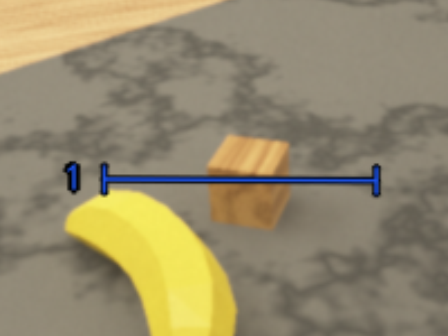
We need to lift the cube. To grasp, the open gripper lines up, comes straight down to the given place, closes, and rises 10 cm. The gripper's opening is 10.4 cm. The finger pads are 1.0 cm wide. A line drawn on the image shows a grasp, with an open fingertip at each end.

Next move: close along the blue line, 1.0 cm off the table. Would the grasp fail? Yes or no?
No
